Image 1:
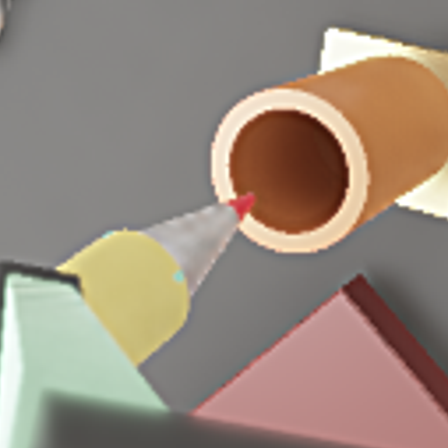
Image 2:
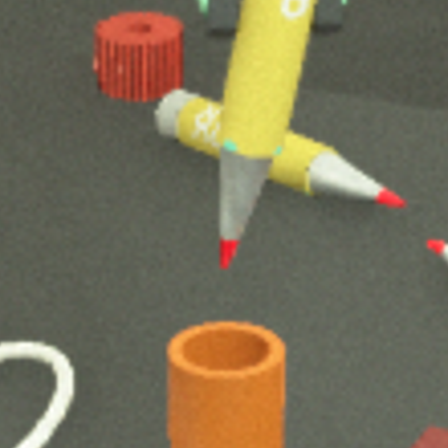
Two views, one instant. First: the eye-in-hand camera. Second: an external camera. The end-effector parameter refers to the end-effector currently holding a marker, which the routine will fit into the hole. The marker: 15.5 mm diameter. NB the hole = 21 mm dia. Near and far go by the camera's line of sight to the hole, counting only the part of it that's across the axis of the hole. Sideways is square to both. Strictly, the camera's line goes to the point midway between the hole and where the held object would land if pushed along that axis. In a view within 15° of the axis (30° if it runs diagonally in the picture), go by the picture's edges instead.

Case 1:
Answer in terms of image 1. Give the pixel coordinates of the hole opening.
(287, 171)
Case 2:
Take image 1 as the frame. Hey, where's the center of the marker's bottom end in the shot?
(250, 198)
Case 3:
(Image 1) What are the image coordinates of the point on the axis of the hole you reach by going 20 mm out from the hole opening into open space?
(239, 194)
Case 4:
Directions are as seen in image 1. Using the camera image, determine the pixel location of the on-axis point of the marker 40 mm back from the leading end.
(107, 308)
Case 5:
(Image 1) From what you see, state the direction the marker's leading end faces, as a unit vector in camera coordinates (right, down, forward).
[0.60, -0.25, 0.76]
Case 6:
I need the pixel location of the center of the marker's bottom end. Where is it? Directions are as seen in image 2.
(223, 267)
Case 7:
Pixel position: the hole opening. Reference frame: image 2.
(226, 349)
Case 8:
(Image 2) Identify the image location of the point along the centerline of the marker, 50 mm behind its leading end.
(264, 71)
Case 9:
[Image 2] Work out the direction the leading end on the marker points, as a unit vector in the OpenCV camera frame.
[-0.19, 0.84, 0.50]
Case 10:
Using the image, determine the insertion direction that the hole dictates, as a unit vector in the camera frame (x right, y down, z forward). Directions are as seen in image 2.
[0.00, 0.87, 0.50]
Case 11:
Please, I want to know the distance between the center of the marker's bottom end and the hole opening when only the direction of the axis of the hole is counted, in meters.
0.0206 m
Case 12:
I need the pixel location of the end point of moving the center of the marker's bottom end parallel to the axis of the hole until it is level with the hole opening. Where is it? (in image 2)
(224, 345)
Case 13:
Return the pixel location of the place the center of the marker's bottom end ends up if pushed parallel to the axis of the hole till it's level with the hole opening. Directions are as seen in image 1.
(299, 174)
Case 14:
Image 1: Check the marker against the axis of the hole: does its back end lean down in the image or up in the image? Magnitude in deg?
down, 6°
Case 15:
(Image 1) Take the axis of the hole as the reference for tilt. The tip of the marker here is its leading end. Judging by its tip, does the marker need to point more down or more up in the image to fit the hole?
down
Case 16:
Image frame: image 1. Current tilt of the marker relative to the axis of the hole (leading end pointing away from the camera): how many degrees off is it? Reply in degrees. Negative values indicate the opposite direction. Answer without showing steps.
-9
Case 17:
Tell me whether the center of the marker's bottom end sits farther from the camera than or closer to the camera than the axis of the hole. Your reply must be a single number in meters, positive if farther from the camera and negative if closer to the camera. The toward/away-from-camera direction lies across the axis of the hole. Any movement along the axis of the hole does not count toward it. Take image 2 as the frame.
0.0020
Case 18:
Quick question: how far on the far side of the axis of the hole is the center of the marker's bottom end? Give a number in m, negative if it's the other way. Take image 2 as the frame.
0.0020
